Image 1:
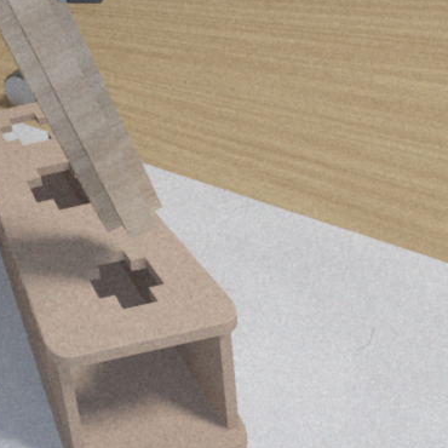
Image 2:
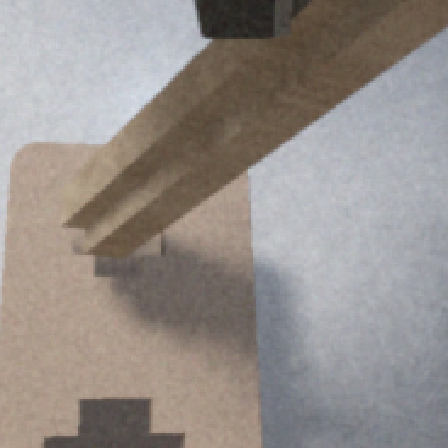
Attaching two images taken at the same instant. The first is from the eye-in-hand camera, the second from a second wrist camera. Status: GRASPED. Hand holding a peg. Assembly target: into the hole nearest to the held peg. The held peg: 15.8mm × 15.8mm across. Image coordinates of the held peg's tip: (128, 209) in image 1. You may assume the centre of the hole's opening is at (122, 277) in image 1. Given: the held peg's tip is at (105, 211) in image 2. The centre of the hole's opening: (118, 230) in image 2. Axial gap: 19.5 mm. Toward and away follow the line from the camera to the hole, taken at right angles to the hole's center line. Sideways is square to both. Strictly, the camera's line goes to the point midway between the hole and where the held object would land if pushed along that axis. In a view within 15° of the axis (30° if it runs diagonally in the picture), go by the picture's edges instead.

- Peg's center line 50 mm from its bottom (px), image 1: (55, 66)
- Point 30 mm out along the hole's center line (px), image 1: (109, 184)
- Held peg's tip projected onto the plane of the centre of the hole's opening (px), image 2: (93, 239)
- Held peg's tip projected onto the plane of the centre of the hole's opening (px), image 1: (136, 268)

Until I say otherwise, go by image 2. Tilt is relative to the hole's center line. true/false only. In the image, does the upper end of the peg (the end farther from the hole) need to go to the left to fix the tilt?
true

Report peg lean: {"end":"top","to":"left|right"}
{"end":"top","to":"right"}

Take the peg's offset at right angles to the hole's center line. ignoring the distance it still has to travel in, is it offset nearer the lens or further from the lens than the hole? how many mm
nearer the lens, 3.6 mm

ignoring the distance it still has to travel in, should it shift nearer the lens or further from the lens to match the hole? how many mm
further from the lens, 3.6 mm

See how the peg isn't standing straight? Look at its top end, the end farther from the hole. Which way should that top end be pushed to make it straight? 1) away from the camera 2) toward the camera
2

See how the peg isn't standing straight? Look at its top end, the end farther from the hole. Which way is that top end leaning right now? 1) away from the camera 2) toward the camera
1

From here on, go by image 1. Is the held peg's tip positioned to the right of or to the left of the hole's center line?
Right

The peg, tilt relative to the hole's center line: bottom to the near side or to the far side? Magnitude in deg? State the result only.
Far side, 11°
